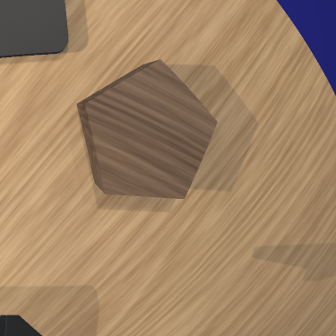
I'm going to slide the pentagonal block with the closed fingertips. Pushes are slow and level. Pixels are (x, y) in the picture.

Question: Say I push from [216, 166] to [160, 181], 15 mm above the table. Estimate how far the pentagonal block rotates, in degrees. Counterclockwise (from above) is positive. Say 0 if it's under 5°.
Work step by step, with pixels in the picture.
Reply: In the picture, it goes mostly left.
The center of mass is at [145, 133].
The push's line passes below the center of mass.
Pushing left, below the center of mass, turns it clockwise.
Answer: -33
